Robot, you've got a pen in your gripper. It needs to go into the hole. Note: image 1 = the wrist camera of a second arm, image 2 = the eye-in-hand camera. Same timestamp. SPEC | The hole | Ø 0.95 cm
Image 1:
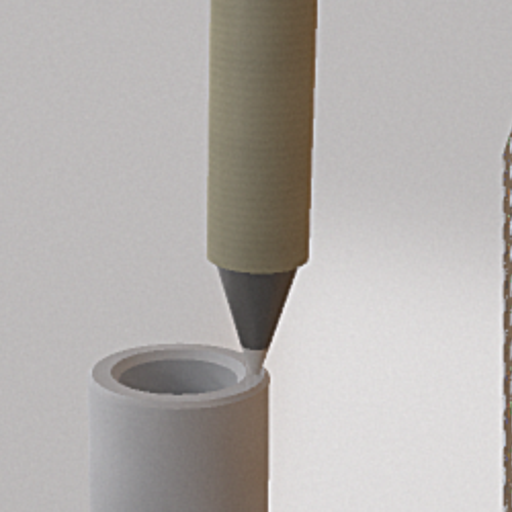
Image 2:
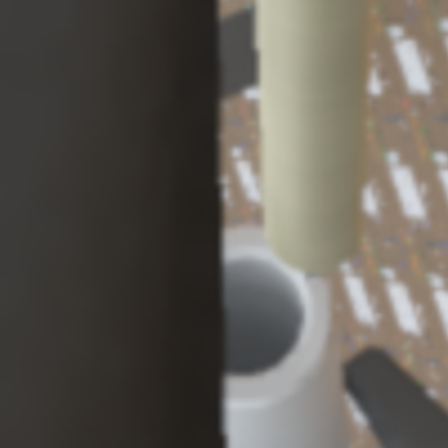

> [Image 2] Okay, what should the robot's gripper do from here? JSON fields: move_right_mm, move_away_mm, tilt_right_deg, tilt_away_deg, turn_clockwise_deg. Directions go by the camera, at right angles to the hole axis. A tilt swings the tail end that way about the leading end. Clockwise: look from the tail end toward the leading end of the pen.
{"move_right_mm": -5.8, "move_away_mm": -1.8, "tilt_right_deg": -3, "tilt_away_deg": 4, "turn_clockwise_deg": 0}
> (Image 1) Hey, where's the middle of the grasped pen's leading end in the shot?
(254, 373)
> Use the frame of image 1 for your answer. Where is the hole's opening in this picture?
(178, 370)
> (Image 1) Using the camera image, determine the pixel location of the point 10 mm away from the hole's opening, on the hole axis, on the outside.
(178, 248)
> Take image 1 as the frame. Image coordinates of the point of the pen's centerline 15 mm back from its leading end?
(259, 189)
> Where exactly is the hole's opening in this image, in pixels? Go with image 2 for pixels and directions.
(245, 311)
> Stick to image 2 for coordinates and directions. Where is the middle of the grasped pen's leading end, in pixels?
(313, 277)
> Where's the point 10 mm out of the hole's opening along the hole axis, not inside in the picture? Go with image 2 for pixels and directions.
(235, 248)
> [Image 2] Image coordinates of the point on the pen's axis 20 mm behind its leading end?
(314, 159)
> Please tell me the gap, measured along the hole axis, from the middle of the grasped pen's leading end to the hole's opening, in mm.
0
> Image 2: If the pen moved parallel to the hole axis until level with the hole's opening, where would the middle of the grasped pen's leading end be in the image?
(313, 278)
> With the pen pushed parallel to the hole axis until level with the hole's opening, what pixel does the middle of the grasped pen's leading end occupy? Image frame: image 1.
(254, 375)
